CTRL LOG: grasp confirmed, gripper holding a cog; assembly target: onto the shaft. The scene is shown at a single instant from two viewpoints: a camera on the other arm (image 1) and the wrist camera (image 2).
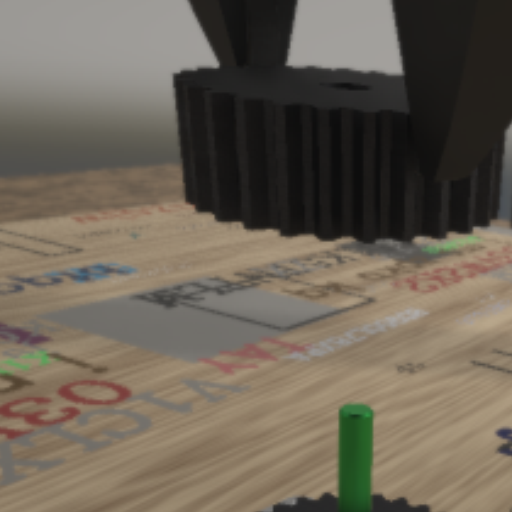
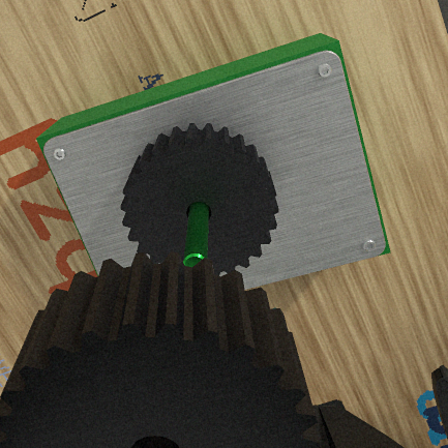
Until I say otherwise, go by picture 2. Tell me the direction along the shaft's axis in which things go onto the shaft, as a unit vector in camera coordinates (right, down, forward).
[0.05, -0.30, 0.95]

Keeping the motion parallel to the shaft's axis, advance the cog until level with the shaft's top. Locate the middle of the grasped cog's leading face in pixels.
[176, 263]

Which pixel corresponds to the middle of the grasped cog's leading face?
[161, 366]

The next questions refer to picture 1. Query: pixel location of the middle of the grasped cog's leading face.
[346, 200]

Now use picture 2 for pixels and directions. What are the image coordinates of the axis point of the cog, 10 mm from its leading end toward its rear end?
[157, 418]

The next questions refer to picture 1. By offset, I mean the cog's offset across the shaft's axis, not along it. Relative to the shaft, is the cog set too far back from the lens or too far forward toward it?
Too far back from the lens, 4.1 mm.

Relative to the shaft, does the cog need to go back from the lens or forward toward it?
Forward toward the lens, 4.1 mm.

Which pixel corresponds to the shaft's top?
[356, 408]

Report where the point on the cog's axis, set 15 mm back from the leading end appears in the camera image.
[346, 92]

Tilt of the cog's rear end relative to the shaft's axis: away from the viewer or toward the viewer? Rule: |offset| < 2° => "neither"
Toward

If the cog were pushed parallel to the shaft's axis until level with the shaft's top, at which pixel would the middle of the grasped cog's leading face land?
[344, 399]

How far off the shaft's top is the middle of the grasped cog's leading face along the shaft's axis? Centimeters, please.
3.26 cm

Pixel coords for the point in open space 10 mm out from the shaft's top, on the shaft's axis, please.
[357, 351]

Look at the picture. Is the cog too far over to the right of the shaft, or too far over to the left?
left

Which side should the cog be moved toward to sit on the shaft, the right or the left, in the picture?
right

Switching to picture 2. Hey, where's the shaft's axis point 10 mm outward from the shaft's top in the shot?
[193, 290]

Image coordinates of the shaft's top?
[195, 265]
